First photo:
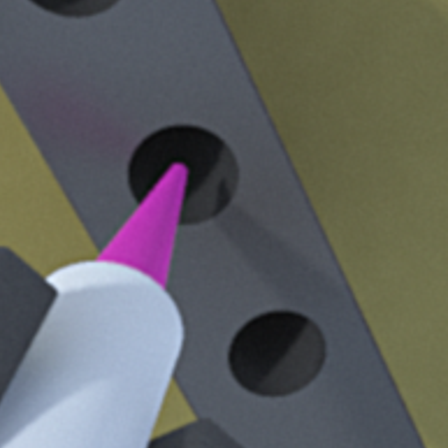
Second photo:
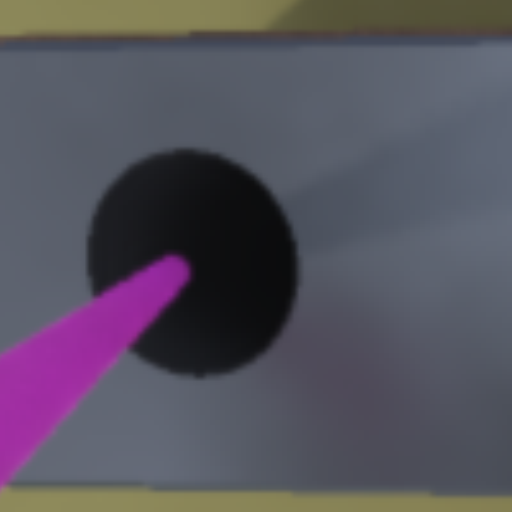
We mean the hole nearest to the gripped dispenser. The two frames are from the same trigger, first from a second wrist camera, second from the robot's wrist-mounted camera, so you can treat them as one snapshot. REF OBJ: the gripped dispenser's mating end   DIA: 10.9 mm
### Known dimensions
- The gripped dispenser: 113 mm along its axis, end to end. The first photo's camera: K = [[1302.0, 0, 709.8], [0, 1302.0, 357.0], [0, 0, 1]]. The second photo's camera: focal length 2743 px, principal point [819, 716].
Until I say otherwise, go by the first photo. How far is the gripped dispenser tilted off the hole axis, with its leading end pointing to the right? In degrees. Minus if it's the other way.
+17
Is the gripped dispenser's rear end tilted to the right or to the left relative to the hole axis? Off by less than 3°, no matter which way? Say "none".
left
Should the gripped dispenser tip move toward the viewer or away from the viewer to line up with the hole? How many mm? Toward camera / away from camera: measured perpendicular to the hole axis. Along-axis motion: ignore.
1 mm away
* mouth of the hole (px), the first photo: [184, 175]
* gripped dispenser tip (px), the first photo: [178, 171]
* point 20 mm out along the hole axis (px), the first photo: [206, 216]
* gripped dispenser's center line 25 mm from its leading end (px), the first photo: [150, 232]
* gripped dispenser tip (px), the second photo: [175, 270]
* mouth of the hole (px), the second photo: [192, 264]
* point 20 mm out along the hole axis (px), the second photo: [66, 285]
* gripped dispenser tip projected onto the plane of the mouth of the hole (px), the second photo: [177, 269]
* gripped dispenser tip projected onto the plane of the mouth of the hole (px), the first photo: [178, 170]
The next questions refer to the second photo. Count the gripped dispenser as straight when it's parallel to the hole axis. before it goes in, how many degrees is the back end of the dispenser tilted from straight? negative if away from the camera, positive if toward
-7°
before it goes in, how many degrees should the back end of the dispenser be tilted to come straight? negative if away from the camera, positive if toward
+7°
